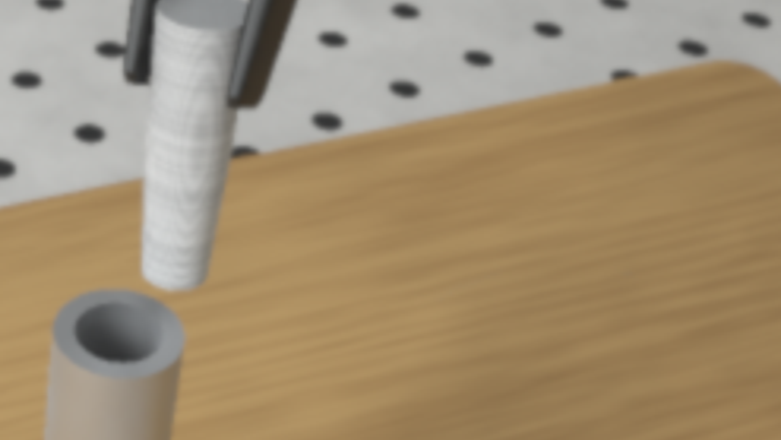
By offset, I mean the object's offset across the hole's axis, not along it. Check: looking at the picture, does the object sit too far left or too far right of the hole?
Too far right
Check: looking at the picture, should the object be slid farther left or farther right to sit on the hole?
Farther left
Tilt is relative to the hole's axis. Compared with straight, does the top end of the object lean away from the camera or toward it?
away
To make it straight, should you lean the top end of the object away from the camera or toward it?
toward
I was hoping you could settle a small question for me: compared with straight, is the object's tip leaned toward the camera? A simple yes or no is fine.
Yes
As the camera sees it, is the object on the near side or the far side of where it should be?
the far side
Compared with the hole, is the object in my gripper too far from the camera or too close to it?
It's too far from the camera.
